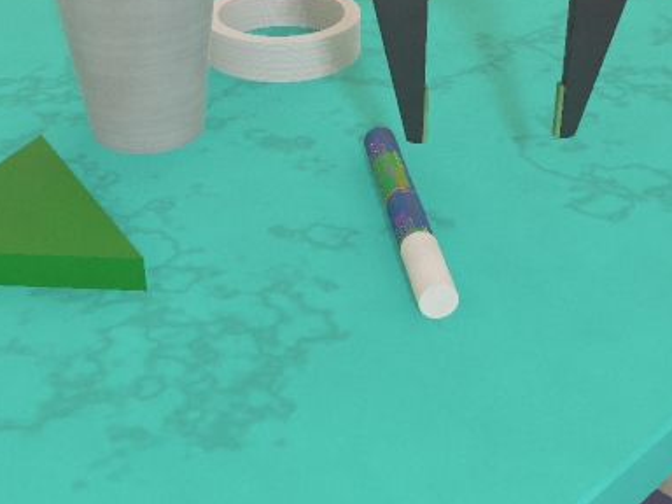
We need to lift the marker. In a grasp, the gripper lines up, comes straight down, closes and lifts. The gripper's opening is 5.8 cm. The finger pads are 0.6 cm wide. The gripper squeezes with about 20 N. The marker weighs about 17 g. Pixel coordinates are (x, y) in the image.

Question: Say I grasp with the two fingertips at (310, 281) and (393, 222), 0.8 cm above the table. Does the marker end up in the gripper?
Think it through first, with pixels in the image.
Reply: Way in: a finger hits the marker at (406, 203).
Answer: No.
